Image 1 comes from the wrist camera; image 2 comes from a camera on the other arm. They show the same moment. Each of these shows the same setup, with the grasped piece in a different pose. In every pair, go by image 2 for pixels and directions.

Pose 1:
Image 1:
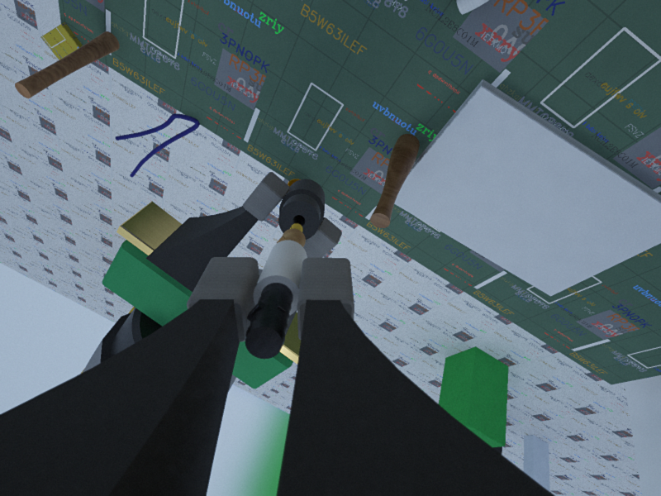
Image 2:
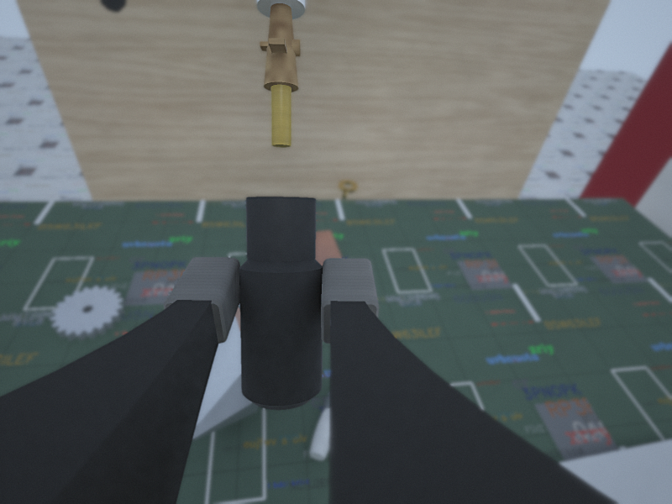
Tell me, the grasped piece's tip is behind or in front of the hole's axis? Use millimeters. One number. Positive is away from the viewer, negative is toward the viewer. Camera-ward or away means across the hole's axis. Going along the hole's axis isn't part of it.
0.0
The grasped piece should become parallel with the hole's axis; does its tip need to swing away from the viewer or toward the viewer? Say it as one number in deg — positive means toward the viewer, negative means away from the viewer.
0
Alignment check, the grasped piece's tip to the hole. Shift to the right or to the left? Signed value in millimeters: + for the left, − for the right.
0.0
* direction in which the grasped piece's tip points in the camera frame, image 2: [-0.01, 0.99, 0.10]
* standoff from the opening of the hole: 10.6 mm

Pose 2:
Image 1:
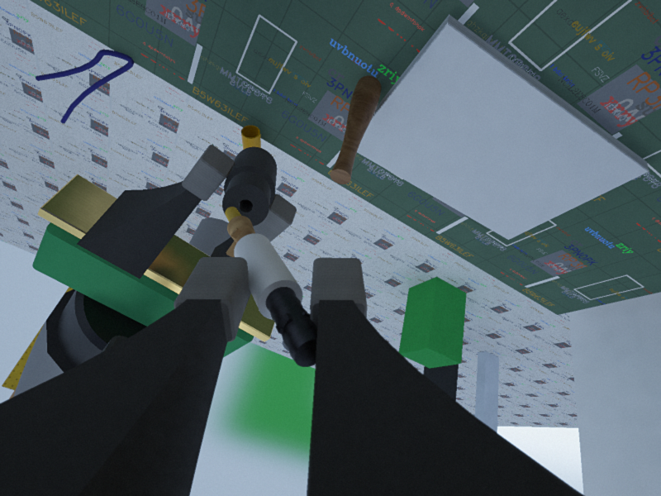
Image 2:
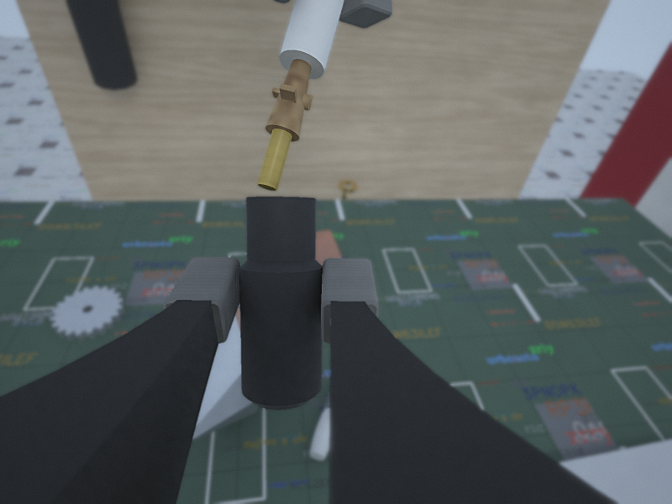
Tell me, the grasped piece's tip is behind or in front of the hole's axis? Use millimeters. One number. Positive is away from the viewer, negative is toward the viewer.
-3.5
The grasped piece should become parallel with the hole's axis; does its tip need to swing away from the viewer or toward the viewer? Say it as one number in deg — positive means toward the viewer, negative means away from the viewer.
-10
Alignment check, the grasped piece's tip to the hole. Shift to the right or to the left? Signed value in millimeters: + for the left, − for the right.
-2.9
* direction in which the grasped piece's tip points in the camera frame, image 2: [-0.25, 0.96, -0.12]
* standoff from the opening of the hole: 1.8 mm

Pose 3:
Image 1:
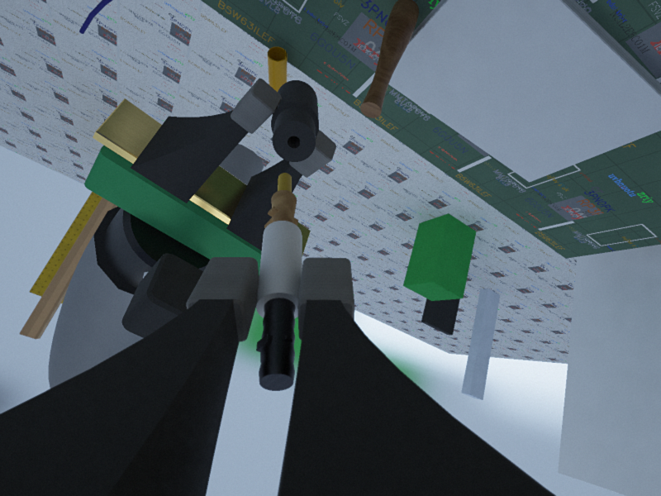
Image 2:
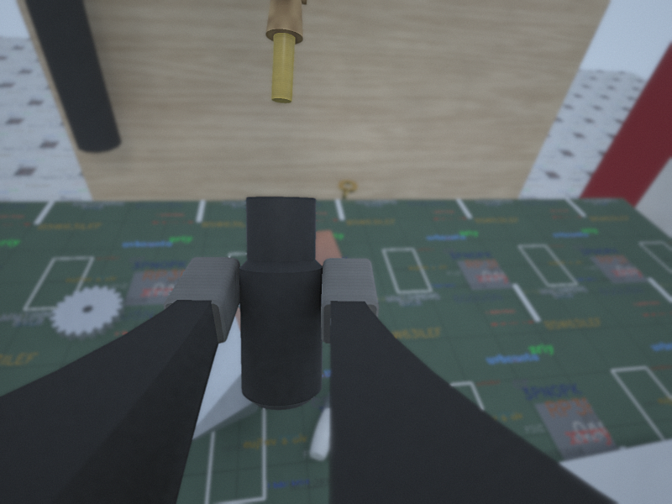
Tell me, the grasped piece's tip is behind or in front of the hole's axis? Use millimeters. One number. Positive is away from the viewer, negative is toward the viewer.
-4.3
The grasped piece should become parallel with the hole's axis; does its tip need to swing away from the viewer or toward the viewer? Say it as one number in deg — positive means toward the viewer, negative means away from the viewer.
+2
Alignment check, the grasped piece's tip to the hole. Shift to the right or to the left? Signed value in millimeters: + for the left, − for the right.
+0.1
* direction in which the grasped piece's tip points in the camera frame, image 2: [-0.07, 0.99, 0.13]
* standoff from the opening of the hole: 18.5 mm

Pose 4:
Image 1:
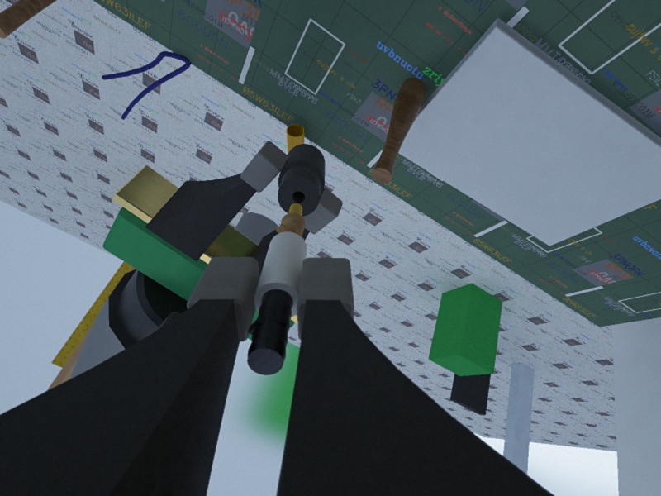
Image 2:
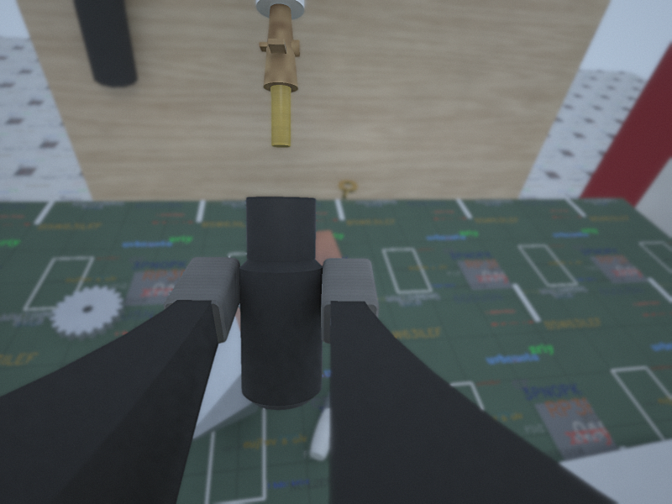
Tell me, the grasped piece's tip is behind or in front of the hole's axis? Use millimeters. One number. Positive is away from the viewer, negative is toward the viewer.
0.0
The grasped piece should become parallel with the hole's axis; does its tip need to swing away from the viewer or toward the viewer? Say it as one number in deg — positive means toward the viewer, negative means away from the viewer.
0
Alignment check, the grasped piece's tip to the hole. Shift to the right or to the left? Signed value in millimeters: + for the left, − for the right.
0.0
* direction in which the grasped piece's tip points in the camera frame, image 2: [-0.01, 0.99, 0.10]
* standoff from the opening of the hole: 10.5 mm

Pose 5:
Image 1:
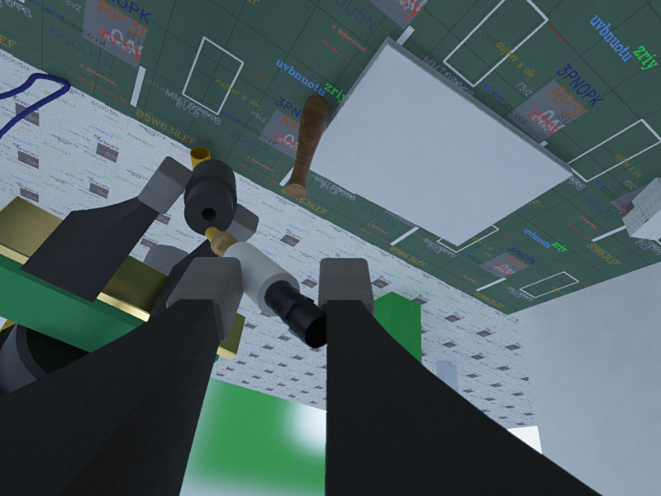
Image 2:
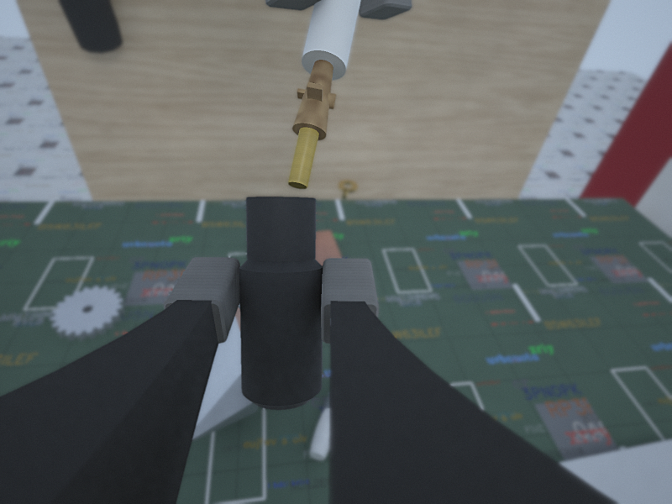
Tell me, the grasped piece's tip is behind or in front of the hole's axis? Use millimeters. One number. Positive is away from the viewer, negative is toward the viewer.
-4.2
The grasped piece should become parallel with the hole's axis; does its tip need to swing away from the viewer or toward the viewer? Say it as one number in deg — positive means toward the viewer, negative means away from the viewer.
-14
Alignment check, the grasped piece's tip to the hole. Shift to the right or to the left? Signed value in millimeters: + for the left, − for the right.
+3.3
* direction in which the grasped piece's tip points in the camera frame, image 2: [-0.19, 0.97, -0.17]
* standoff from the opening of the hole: 2.2 mm
